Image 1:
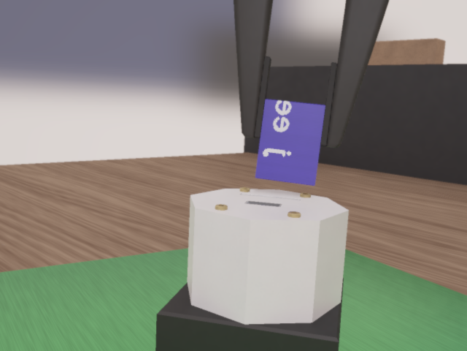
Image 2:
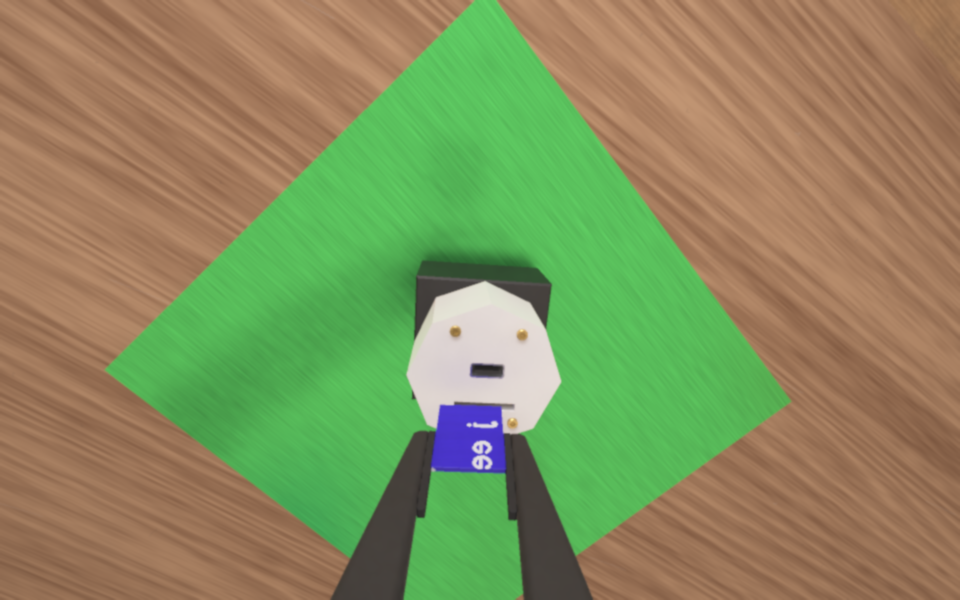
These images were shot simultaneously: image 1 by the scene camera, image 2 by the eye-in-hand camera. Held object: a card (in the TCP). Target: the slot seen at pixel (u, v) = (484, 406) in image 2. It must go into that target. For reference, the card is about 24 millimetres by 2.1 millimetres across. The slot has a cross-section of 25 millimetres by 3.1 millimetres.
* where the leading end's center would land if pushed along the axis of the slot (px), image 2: x=470, y=398
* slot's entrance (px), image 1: x=270, y=196
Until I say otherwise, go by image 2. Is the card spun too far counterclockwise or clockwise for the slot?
Counterclockwise
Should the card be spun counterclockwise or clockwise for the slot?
Clockwise
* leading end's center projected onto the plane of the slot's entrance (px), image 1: x=283, y=199
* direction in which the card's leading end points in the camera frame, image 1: [-0.13, 0.99, 0.03]
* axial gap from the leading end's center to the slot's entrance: 7 mm
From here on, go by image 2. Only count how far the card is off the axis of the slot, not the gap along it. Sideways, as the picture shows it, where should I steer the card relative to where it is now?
Further right
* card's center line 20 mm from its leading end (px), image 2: x=469, y=443
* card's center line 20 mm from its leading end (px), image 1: x=291, y=132
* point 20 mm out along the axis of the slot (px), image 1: x=273, y=148
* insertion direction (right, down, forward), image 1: [-0.05, 0.99, 0.15]
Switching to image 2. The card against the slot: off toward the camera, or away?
toward the camera
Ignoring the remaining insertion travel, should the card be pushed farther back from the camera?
Yes.
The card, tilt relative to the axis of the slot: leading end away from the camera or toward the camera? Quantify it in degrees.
toward, 7°
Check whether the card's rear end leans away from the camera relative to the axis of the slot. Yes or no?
yes
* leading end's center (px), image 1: x=284, y=181
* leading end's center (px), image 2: x=470, y=407
